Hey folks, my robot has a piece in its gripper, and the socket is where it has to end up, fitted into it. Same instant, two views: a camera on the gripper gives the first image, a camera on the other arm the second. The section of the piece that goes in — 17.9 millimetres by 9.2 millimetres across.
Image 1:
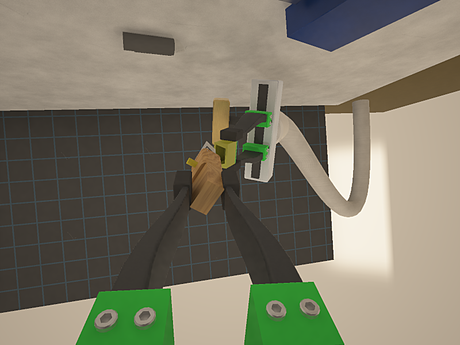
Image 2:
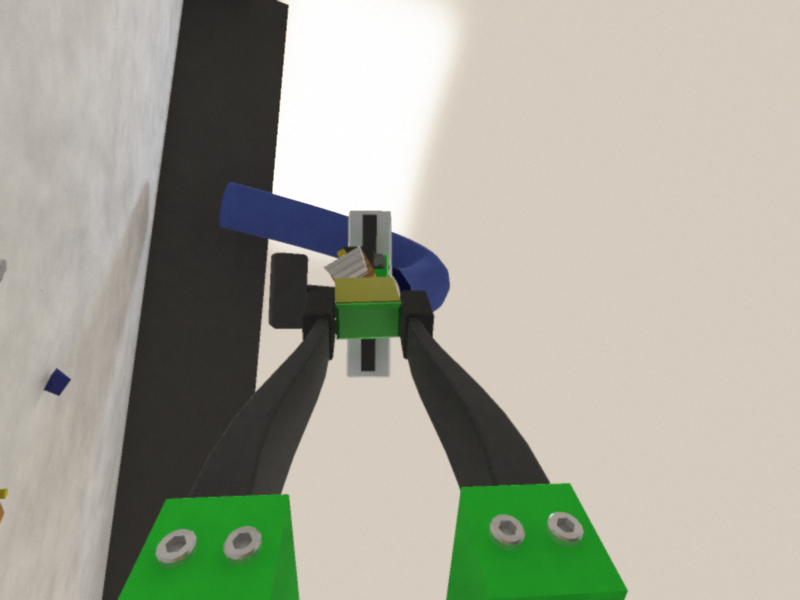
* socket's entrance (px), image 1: (220, 155)
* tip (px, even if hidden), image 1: (205, 152)
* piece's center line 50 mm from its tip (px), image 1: (206, 181)
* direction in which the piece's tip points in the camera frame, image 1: [-0.10, -0.41, 0.91]
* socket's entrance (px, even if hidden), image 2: (363, 293)
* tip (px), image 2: (346, 265)
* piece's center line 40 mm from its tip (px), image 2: (355, 276)
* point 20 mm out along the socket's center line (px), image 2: (360, 273)
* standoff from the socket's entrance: 22.6 mm
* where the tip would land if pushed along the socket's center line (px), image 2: (348, 286)
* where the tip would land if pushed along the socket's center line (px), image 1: (217, 148)

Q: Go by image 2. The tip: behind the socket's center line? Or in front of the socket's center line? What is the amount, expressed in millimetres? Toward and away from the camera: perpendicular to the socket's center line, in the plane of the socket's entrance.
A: in front, 3.3 mm

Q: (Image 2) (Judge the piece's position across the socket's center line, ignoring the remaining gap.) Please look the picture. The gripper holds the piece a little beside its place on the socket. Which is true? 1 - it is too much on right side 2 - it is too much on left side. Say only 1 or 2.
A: 2

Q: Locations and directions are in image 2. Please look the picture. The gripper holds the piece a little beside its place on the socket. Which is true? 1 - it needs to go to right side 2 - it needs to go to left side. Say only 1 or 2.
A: 1

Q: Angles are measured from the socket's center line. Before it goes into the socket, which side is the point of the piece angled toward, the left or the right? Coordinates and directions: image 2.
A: It's angled toward the left.

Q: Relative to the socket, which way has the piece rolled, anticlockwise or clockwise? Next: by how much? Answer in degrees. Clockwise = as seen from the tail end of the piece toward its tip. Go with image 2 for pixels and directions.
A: clockwise, 30°

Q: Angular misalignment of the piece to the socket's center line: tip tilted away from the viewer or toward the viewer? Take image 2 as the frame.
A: toward

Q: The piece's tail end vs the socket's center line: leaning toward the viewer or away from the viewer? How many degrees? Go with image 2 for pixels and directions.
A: away, 29°

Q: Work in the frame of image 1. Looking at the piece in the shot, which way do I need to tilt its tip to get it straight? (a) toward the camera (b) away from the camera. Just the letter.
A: a

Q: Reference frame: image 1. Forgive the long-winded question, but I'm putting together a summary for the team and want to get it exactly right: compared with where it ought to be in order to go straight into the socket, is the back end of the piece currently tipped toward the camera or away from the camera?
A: Toward
